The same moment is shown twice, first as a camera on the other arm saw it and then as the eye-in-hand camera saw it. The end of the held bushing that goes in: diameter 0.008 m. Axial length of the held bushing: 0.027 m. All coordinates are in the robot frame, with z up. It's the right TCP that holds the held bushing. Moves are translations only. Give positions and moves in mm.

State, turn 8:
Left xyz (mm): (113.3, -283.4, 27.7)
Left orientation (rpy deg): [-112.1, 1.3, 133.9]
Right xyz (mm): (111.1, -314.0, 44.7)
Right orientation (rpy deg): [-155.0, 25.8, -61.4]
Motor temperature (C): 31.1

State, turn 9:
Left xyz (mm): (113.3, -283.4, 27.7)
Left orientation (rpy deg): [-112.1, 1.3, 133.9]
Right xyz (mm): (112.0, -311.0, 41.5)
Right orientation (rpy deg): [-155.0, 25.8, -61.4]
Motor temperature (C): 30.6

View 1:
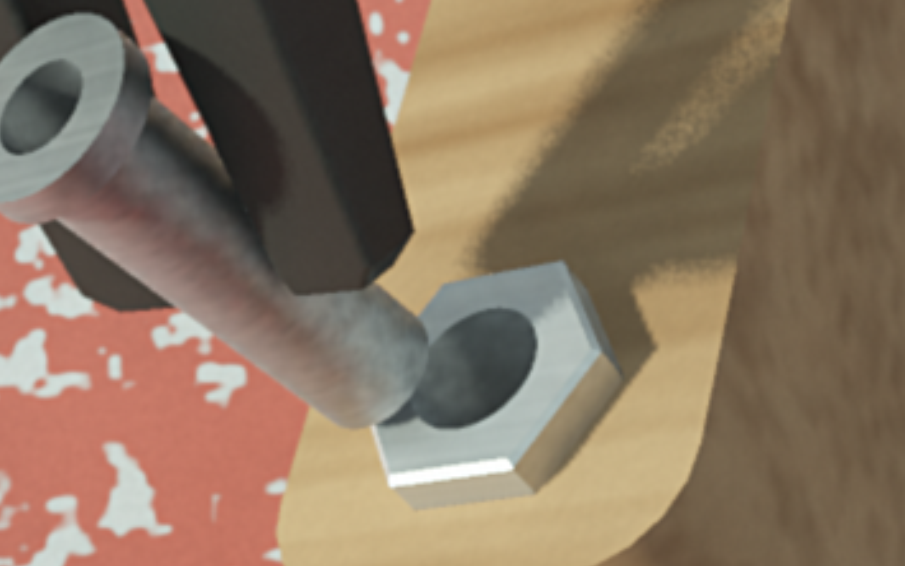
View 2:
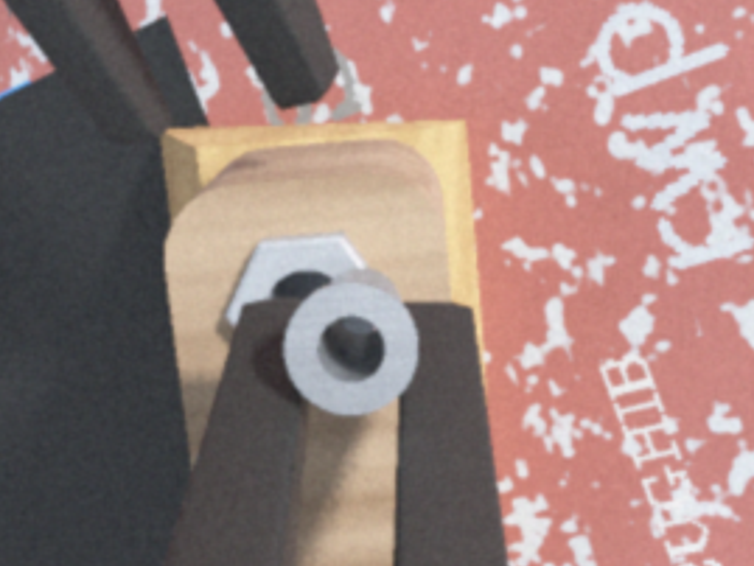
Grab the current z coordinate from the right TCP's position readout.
41.5
